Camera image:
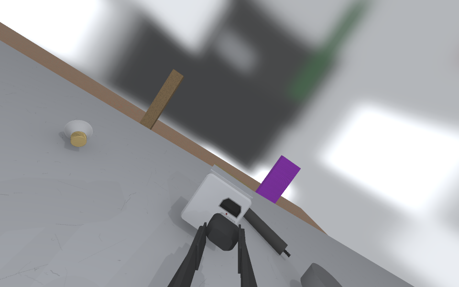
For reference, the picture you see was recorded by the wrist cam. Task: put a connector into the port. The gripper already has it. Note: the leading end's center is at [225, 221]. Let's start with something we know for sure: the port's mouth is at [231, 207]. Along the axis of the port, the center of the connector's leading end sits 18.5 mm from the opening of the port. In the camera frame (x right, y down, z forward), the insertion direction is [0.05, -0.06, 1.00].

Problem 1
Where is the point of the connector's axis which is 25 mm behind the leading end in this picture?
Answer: [221, 236]
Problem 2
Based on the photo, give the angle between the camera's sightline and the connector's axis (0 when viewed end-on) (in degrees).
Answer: 27 degrees
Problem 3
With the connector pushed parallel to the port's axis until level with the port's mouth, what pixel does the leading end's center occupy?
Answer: [226, 212]
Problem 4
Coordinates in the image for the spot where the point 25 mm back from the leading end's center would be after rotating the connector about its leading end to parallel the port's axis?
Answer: [223, 237]
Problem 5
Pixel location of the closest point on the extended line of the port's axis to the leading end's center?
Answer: [230, 215]
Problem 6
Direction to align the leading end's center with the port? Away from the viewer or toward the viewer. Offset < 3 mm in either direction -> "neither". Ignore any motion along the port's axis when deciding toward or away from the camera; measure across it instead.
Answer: toward
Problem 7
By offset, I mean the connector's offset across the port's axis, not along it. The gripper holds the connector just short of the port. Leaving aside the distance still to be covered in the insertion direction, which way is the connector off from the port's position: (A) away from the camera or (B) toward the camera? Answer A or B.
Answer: A
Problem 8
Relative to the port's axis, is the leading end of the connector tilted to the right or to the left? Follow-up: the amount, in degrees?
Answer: right, 4 degrees
